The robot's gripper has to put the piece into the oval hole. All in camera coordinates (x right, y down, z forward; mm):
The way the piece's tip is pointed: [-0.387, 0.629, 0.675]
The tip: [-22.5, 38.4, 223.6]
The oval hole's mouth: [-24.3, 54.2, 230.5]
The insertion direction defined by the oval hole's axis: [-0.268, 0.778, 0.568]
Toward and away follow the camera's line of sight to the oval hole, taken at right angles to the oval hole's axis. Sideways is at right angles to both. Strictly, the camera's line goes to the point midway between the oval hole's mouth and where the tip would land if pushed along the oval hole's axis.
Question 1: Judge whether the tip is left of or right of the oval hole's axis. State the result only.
Left
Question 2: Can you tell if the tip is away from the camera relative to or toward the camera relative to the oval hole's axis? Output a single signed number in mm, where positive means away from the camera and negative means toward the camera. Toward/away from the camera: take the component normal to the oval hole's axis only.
3
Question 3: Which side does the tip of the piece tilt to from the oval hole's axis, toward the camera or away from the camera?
Away
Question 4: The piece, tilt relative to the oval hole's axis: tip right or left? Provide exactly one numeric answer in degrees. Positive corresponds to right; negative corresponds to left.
-9
